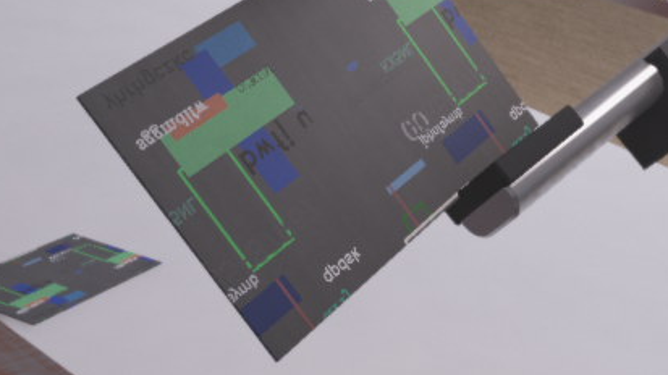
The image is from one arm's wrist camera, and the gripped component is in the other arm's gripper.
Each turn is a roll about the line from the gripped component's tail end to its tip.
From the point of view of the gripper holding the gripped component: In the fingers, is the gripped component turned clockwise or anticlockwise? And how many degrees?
Anticlockwise, 7.6°
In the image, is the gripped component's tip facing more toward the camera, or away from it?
Toward
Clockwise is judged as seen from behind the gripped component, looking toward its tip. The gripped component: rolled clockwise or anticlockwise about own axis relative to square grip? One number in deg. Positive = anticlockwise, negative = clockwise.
+7.6
